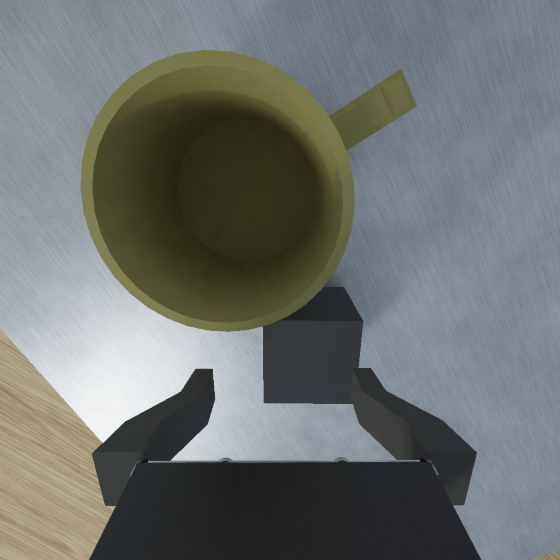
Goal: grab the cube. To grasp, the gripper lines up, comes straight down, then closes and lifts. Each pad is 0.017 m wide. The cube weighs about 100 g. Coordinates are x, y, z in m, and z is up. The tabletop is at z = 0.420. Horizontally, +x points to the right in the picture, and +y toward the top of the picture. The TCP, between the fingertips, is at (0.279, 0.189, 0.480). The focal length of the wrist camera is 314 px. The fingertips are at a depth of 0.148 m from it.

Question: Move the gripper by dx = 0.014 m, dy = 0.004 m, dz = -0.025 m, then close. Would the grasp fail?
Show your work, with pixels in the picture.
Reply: Open fingertips: (248, 349) and (369, 348)
Their height above the table: 0.035 m
Way in: clear.
The fingers overlap it by 0.013 m from their tips.
Width at the pads: 0.048 m
Once gripped, the pads press on it head-on.
Weight: about 100 g
Center of mass: (307, 340), 0.001 m horizontally from the middle of where it's gripped
The pads can hold that.
Answer: No.

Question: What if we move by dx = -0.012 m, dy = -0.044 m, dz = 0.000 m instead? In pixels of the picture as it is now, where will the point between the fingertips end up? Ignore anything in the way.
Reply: (259, 456)

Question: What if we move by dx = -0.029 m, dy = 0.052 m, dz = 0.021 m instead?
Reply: (203, 297)

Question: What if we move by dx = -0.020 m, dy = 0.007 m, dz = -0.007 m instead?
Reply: (241, 364)

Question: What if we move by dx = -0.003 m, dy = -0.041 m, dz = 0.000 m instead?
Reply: (276, 451)

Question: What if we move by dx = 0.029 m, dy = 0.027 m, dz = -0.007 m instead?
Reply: (345, 325)

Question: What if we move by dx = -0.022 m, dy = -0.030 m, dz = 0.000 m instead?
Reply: (238, 434)

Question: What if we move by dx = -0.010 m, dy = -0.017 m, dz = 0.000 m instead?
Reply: (262, 412)
